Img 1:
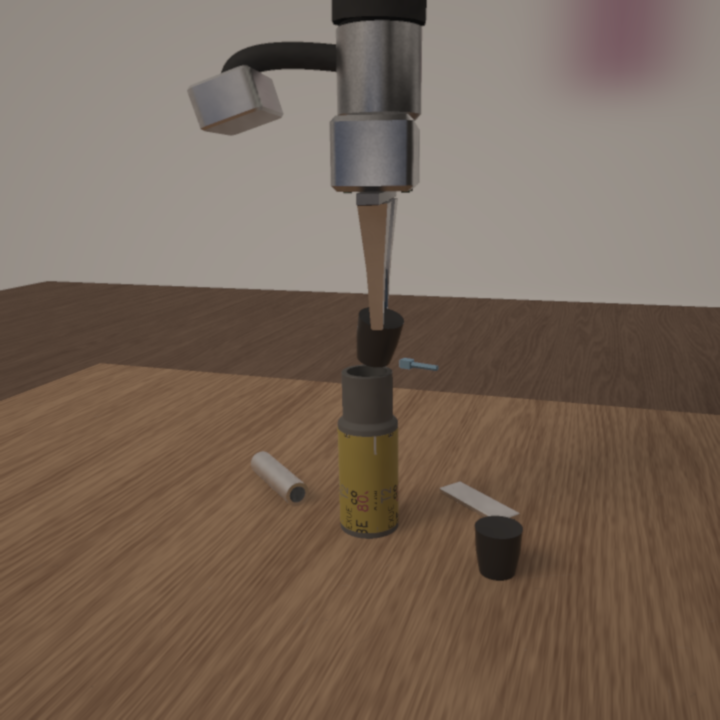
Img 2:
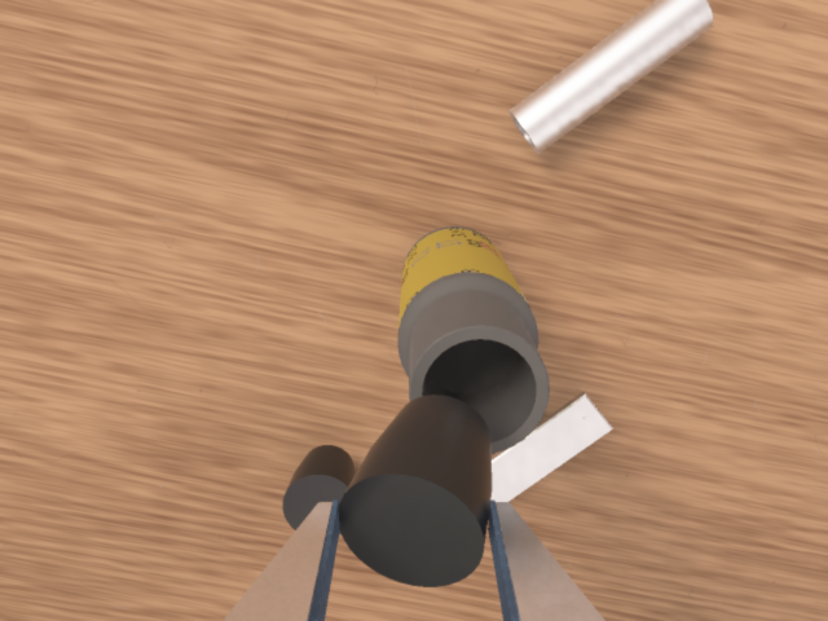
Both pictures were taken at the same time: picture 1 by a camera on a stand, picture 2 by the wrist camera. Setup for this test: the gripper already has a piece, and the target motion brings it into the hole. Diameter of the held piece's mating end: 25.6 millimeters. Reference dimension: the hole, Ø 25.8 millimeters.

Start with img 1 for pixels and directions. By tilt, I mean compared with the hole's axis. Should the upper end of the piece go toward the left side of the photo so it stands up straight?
Yes
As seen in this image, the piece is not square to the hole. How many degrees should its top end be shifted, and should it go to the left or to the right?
10 degrees, to the left
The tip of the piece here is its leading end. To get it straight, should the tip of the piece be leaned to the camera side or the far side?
Lean it 16° to the camera side.
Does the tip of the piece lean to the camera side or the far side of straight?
It leans to the far side, by 16°.
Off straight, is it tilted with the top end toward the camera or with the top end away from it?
Top toward
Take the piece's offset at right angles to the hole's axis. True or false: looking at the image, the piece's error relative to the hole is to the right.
True
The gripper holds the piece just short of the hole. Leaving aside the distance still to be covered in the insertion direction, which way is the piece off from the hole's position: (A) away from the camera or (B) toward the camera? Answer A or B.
B
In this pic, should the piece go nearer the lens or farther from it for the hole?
Farther
